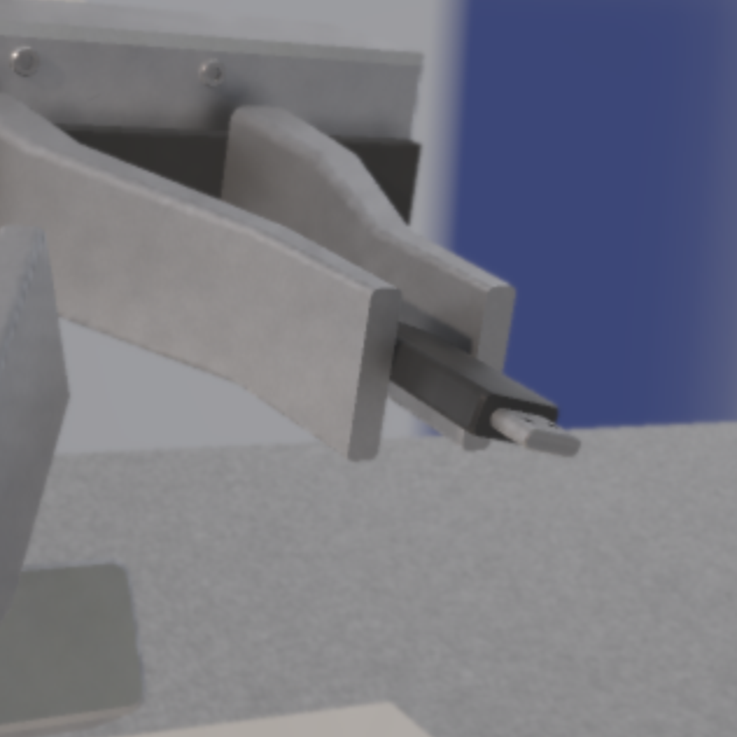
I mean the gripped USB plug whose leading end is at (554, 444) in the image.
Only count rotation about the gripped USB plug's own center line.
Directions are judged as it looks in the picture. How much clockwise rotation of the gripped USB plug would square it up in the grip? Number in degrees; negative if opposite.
-13
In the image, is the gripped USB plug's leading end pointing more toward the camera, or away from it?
toward
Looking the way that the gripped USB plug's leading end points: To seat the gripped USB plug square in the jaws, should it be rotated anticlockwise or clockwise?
clockwise
